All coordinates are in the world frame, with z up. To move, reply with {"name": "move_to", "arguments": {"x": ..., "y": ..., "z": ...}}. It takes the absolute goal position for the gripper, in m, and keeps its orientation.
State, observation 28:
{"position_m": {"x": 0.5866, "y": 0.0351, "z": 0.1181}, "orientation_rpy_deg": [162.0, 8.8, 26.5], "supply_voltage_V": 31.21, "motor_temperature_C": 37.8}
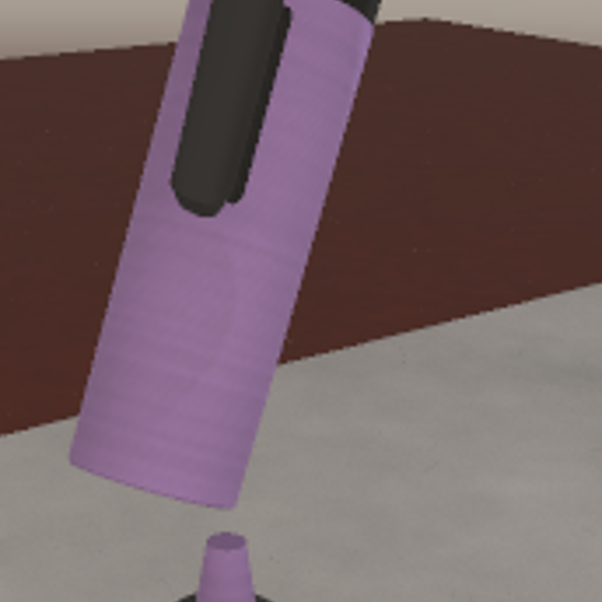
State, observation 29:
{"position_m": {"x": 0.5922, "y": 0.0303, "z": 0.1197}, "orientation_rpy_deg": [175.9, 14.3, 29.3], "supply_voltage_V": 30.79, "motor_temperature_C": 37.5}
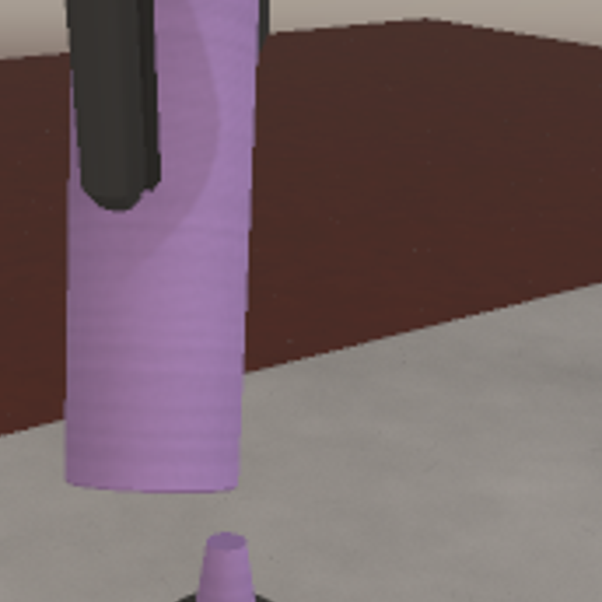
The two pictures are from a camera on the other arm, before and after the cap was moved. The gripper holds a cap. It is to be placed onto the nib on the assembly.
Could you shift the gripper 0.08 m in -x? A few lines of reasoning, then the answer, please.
Now at {"x": 0.5922, "y": 0.0303, "z": 0.1197}
Move by {"x": -0.0800, "y": 0.0000, "z": 0.0000}
x: 0.5922 - 0.0800 = 0.5122
y: 0.0303 + 0.0000 = 0.0303
z: 0.1197 + 0.0000 = 0.1197
Answer: {"name": "move_to", "arguments": {"x": 0.5122, "y": 0.0303, "z": 0.1197}}
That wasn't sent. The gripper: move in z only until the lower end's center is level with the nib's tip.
{"name": "move_to", "arguments": {"x": 0.5922, "y": 0.0303, "z": 0.1156}}
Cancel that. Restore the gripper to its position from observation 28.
{"name": "move_to", "arguments": {"x": 0.5866, "y": 0.0351, "z": 0.1181}}
